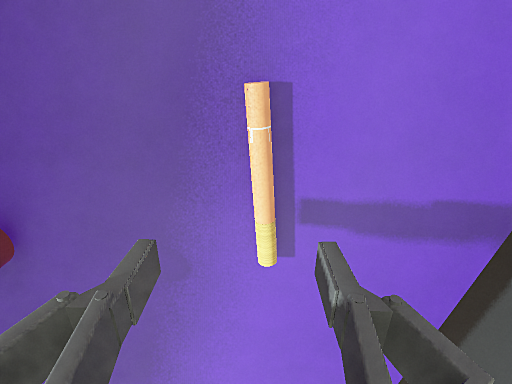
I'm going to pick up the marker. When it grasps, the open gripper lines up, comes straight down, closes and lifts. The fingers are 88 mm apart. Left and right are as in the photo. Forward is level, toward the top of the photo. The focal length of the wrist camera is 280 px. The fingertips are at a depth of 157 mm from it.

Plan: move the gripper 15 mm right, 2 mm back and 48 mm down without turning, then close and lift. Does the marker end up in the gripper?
No.

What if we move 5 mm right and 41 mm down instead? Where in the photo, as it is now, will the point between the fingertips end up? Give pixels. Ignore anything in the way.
(248, 219)

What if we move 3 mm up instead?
(237, 260)

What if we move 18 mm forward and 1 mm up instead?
(236, 229)

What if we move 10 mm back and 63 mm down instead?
(243, 217)

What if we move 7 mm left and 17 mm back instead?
(227, 280)

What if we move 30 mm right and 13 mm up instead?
(293, 272)

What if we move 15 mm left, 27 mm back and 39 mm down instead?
(221, 253)
